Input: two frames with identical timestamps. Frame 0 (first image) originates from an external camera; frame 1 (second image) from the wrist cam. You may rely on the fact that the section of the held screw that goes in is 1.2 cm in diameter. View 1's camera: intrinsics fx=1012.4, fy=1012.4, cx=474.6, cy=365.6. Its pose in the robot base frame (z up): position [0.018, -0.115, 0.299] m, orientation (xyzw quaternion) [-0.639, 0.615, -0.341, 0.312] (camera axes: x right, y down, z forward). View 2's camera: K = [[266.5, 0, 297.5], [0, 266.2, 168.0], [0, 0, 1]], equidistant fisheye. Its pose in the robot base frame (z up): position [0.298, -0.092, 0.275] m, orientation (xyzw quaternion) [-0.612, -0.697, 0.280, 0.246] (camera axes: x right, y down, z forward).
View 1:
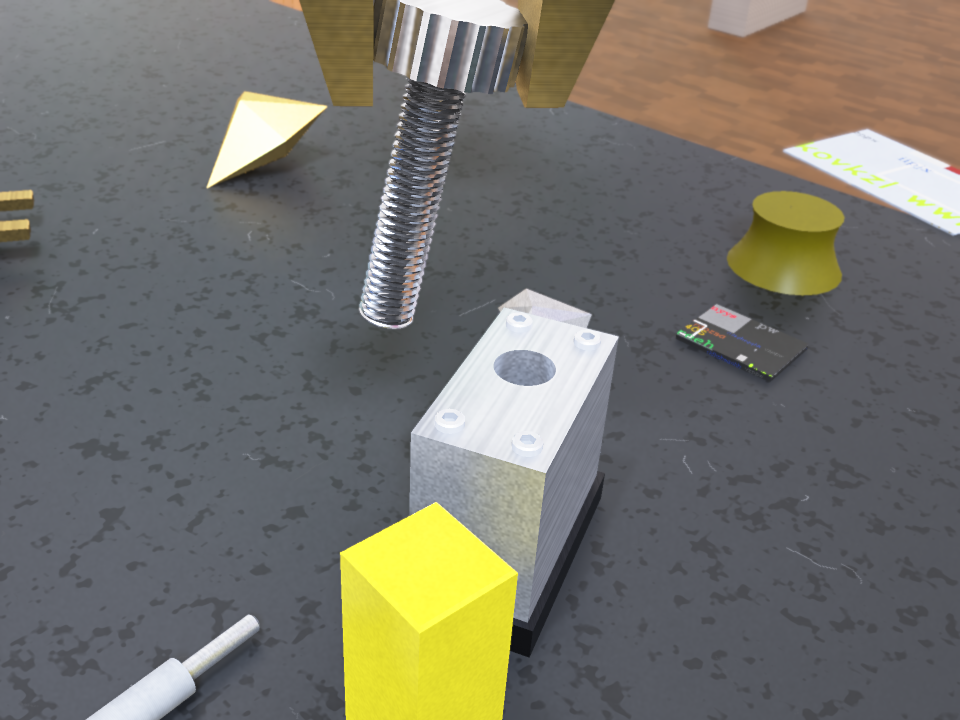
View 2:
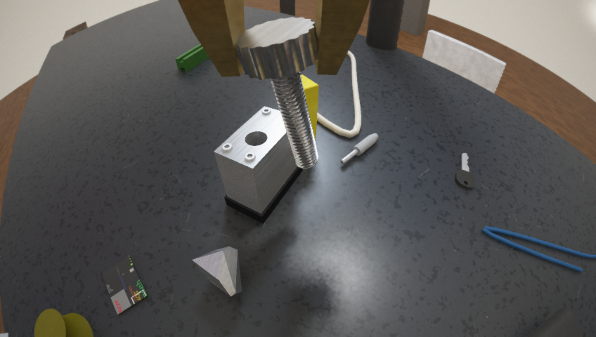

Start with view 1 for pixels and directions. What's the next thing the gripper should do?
Tilt the held screw's upper end 10.6° left and 3.8° closer to the camera, pivoting on its bottom. Move the held screw 29.8 mm right and 15.2 mm closer to the camera. Then push it straight in.
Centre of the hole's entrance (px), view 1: (524, 367)
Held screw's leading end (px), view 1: (385, 316)
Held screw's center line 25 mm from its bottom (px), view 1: (408, 210)
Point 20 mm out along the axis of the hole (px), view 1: (532, 283)
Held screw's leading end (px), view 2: (306, 160)
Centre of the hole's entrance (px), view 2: (256, 138)
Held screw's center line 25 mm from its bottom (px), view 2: (297, 121)
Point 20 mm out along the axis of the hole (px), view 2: (252, 108)
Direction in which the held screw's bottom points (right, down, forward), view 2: [0.19, 0.65, 0.74]
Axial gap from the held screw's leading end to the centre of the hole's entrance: 1.2 mm
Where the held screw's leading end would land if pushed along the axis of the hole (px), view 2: (306, 162)
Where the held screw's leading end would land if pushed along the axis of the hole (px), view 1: (385, 320)
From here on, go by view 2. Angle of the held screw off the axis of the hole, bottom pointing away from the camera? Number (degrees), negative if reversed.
+1.4
